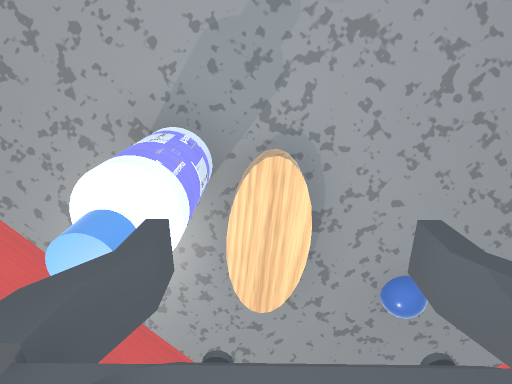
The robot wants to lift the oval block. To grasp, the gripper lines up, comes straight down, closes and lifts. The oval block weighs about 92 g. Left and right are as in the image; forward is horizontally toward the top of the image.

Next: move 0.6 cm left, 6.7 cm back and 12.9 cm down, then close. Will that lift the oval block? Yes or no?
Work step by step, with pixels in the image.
Open fingertips: [214, 237] and [320, 237]
Their height above the table: 1.5 cm
Way in: clear.
The fingers overlap it by 0.7 cm from their tips.
Width at the pads: 6.4 cm
Once gripped, the pads press on it head-on.
Weight: about 92 g
Center of mass: [268, 235], 0.1 cm horizontally from the middle of where it's gripped
The pads can hold that.
Answer: Yes
